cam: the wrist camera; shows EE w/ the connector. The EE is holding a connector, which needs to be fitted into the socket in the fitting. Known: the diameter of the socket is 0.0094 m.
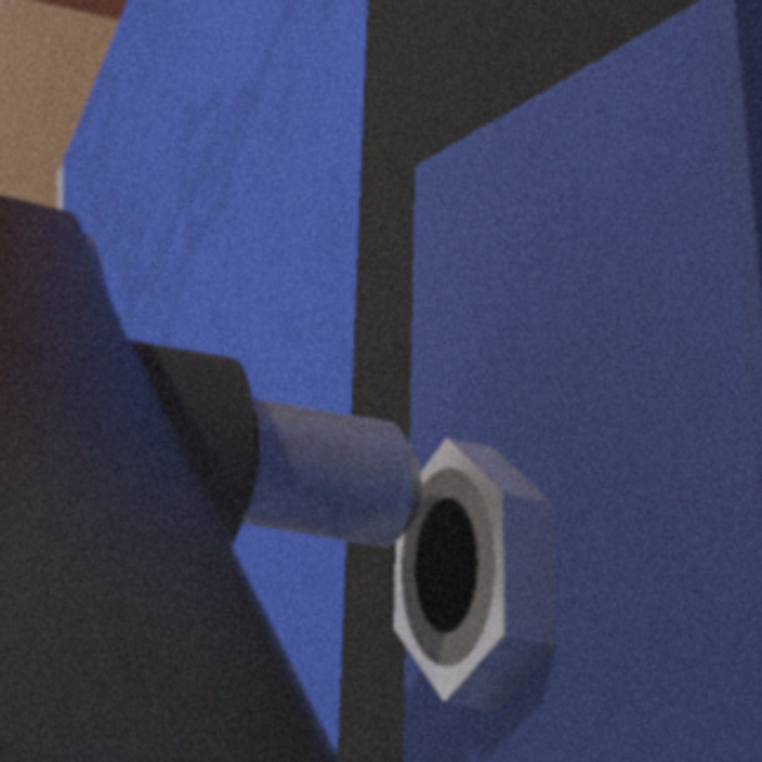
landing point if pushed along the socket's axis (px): (444, 495)
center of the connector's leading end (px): (402, 486)
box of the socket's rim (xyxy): [415, 497, 478, 633]
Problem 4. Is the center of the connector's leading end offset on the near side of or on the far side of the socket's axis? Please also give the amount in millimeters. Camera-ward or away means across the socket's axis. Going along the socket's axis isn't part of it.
far side, 1 mm
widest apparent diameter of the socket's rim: 136 px
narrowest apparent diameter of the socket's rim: 64 px
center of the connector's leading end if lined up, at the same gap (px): (402, 555)
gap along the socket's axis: 3 mm
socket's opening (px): (445, 564)
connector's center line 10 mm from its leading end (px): (273, 464)
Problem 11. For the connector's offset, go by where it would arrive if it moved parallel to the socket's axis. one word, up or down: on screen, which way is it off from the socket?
up
